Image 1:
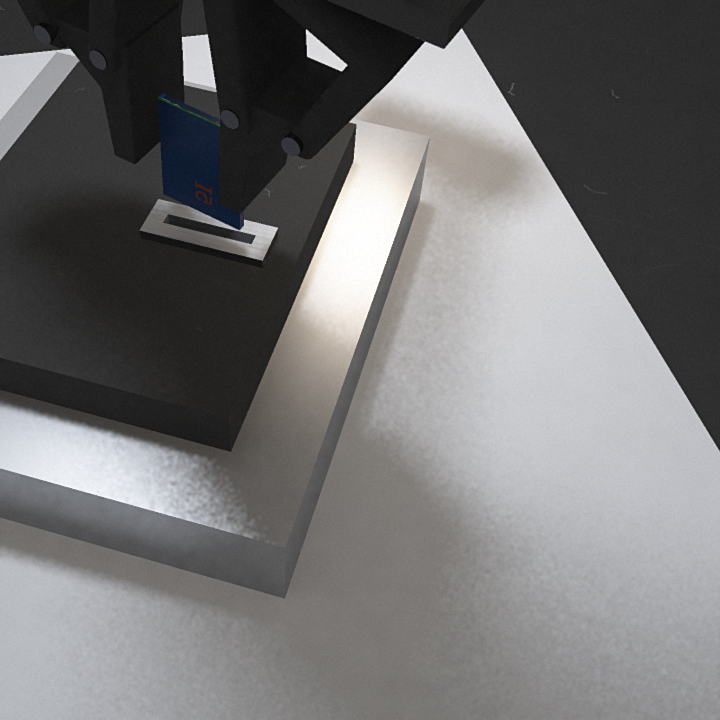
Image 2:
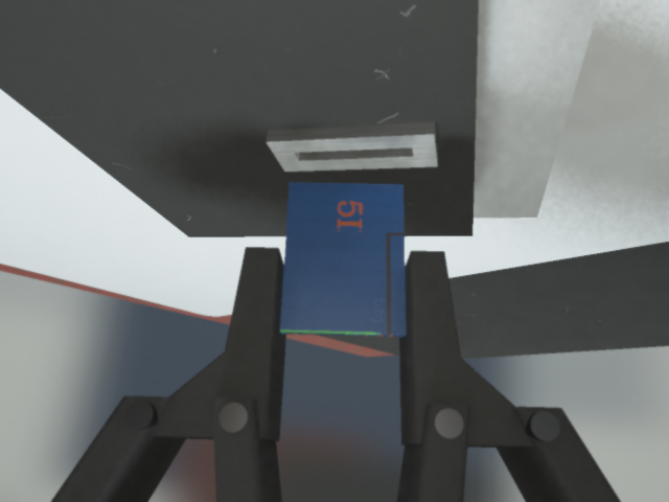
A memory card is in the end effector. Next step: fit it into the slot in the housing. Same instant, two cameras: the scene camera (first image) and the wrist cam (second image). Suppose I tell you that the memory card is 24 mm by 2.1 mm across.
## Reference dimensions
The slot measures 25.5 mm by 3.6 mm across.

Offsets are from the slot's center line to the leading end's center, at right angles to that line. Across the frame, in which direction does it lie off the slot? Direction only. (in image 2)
left
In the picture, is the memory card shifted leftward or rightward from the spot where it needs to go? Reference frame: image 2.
It's shifted leftward.
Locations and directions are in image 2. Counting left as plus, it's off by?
0.9 mm
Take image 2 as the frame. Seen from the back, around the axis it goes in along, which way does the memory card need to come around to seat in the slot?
Counterclockwise
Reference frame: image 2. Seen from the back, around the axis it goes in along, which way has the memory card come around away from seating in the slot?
Clockwise
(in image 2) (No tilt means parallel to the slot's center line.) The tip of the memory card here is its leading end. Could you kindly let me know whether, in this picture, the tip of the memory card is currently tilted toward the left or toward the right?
The tip is tilted toward the left.
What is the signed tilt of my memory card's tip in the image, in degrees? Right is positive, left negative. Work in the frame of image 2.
-3.2°
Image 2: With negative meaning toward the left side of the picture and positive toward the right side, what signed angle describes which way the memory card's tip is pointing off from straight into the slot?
-3.2°
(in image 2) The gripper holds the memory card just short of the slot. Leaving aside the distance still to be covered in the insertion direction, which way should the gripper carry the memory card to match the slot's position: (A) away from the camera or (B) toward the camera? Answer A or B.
B
